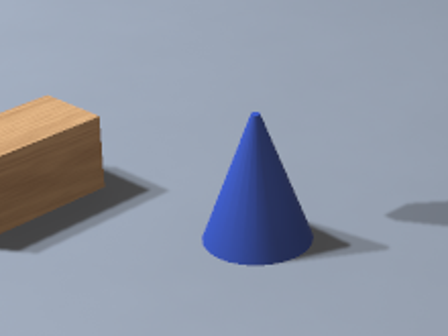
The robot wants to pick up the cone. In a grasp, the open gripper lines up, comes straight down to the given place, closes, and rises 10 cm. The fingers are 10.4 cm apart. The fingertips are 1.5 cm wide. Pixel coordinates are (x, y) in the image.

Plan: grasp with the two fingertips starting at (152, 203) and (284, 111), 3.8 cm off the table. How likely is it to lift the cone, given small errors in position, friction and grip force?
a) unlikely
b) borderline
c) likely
a
